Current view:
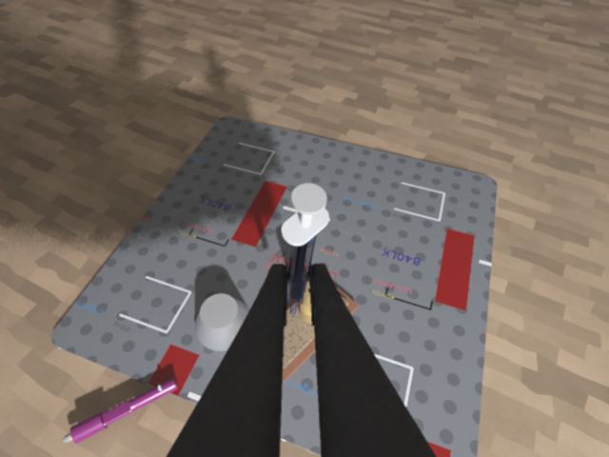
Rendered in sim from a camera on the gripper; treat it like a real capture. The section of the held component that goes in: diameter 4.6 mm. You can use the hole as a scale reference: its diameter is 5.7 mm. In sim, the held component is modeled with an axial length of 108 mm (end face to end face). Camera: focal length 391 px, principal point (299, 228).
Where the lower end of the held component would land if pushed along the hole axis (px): (293, 311)
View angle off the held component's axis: 19 degrees
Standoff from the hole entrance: 0.4 mm
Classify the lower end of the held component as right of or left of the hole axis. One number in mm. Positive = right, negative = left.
-10.8
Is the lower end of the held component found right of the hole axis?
No
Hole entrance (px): (312, 289)
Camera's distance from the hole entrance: 22.5 cm
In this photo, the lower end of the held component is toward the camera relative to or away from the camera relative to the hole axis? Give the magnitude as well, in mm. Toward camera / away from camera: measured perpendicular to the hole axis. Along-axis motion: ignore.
Toward, 13.9 mm
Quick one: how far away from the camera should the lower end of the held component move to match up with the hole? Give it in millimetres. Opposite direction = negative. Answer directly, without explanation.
13.9
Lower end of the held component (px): (293, 311)
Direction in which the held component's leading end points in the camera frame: [-0.06, 0.51, 0.86]
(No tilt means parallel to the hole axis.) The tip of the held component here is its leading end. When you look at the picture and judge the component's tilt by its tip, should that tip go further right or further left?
The tip should go further right.
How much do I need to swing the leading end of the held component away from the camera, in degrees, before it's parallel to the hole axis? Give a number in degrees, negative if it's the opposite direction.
-7
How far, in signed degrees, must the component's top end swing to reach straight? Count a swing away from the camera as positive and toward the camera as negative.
+7°
